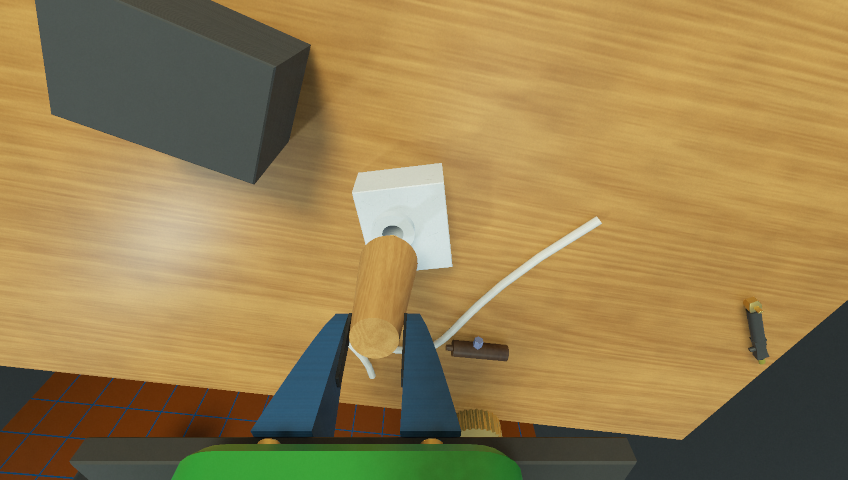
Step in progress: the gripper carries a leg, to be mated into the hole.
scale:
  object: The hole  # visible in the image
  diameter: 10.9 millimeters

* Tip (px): [392, 243]
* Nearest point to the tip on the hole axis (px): [392, 240]

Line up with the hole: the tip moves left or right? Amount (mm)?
0.2 mm left
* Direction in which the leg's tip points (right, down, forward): [0.01, -0.40, 0.92]

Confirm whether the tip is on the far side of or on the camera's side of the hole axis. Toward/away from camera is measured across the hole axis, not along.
Far side

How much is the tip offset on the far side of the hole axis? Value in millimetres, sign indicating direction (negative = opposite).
+1.7

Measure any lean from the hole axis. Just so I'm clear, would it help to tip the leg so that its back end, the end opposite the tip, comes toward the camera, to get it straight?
No

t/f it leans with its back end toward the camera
true
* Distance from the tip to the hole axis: 1.8 mm
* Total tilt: 12°
